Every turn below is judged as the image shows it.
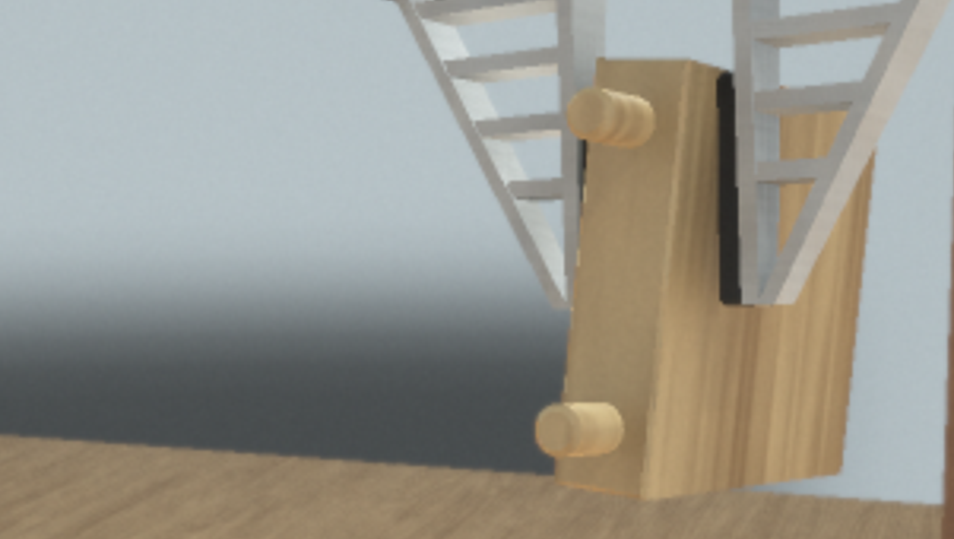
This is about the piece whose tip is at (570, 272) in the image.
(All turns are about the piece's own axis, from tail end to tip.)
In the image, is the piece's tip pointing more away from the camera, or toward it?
Toward
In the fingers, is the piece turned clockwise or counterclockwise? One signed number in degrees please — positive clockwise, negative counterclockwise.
7
